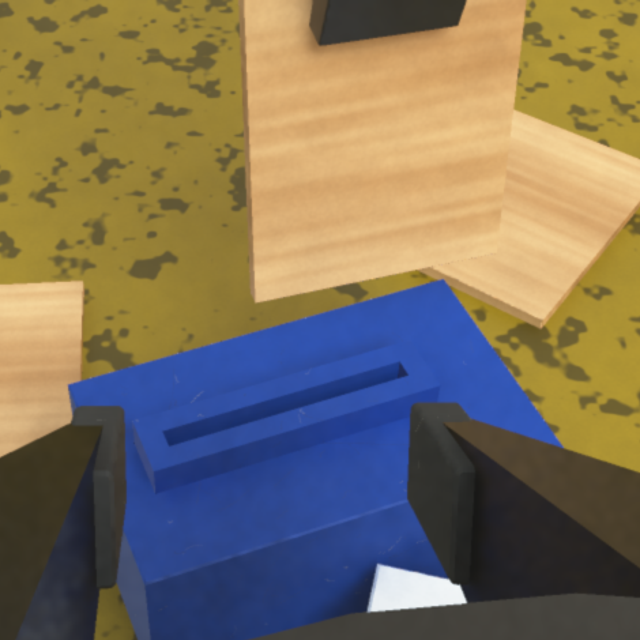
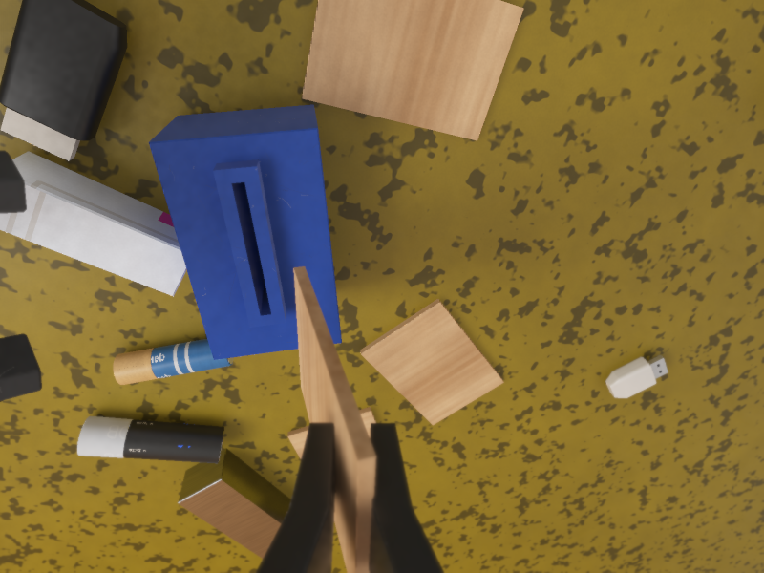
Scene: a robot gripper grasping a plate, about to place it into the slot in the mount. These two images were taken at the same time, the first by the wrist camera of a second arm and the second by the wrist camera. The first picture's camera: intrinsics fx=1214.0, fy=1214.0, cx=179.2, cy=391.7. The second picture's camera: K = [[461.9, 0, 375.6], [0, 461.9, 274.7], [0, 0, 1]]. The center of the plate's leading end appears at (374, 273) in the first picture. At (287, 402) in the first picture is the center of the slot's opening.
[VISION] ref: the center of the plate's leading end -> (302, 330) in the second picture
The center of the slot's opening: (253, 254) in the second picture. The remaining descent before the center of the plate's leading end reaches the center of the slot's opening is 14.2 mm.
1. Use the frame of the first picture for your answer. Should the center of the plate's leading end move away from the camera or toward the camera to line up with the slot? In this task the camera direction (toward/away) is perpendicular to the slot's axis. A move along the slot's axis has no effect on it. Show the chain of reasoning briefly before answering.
The first picture: leading end at (374, 273), slot at (287, 402)
The second picture: leading end at (302, 330), slot at (253, 254)
Let g be the gap along the axis, d the offset away from the first picture's camera, and s the offset to the right in the first picture
s ≈ 14.2 mm
In the first picture it looks 25.4 mm out along the axis: 0.64 g + 0.76 d - 0.04 s = 25.4
In the second picture it looks 19.6 mm across the axis (right is positive): 0.99 d - 0.15 s = 19.6
Solving: g = 14.5 mm, d = 21.9 mm
Answer: Toward
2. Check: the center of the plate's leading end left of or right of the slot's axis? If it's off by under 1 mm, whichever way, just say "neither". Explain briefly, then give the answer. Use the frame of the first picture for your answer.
Leading end at (374, 273), slot at (287, 402)
Gap along the axis ≈ 14.2 mm
Pushed straight in, it lands at (368, 325)
Its miss has a component of 73.7 px right
Scale that way ≈ 5.19 px/mm
Offset = 73.7 / 5.19 = 14.2 mm
Answer: Right
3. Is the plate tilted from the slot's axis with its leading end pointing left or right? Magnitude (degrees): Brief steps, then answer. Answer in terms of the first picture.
Leading end at (374, 273)
30 mm back along its center line: (380, 132)
If it were straight, that would be at (389, 147)
The difference has a component of 10.4 px left
At about 5.84 px/mm, that's 10.4 / 5.84 = 1.8 mm
Its back end leans asin(1.8 / 30) = 3° that way, so its leading end points right
Answer: 3° right
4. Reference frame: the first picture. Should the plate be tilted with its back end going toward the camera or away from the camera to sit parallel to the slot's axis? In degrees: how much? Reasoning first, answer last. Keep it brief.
If it were straight, the plate would be seen about 46° from end-on
It's seen about 55° from end-on
Its back end leans 55 - 46 = 9° away from the camera, so its leading end points toward the camera
Answer: 9° toward
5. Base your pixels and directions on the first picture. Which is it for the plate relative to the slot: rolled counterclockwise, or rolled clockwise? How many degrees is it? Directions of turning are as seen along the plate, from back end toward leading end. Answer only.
5° clockwise
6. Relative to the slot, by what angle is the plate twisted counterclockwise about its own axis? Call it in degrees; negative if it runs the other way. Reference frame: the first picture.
-5
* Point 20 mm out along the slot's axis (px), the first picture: (291, 330)
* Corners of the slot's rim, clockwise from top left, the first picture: (162, 431), (399, 361), (408, 375), (168, 446)
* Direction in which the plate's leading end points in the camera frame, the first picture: [0.07, 0.76, 0.65]
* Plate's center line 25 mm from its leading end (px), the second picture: (317, 382)
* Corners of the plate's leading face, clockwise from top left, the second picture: (293, 267), (304, 266), (310, 384), (300, 386)
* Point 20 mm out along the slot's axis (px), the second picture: (247, 286)
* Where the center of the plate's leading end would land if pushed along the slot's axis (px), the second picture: (302, 306)
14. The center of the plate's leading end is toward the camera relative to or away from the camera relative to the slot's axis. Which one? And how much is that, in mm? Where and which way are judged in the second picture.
19.6 mm away
